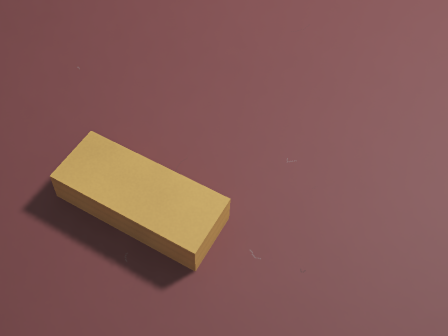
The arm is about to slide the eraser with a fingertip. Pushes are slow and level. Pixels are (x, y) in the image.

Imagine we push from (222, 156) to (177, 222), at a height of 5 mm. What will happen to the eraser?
It slides, and turns clockwise by about 35° (seen from above).

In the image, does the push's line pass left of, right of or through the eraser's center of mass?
Right of it

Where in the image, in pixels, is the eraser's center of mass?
(140, 197)
